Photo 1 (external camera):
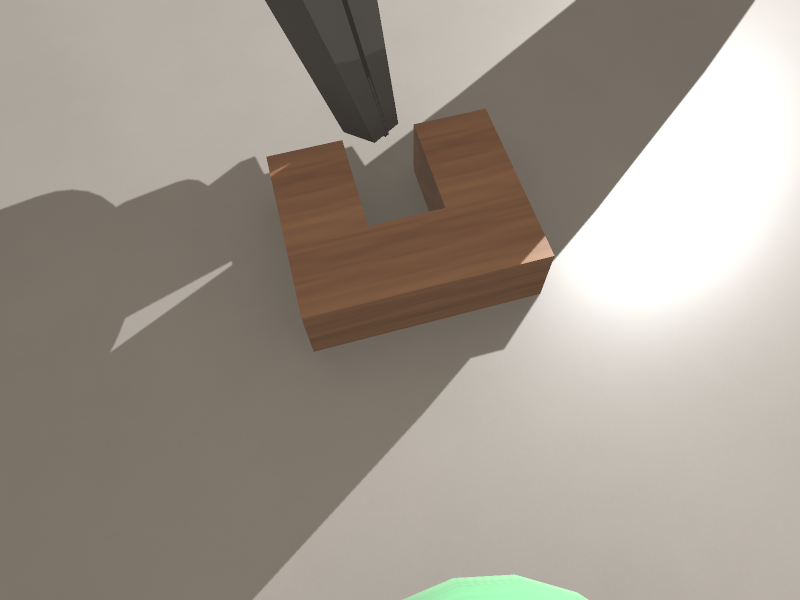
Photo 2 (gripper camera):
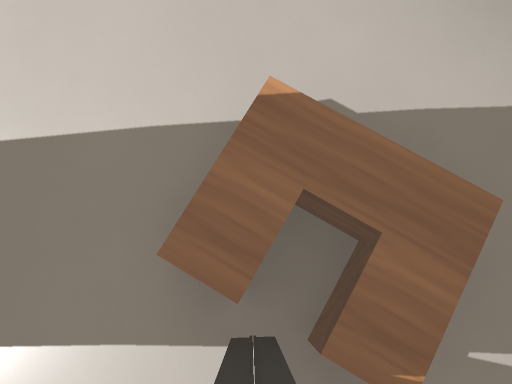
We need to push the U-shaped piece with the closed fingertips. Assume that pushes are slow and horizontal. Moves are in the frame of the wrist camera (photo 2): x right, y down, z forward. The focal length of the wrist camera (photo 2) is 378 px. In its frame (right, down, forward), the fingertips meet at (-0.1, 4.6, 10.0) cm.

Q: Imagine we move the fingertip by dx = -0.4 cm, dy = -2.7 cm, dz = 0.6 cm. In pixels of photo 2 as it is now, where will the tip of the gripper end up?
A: (240, 259)

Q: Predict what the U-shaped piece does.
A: It slides, and turns clockwise by about 20° (seen from above).
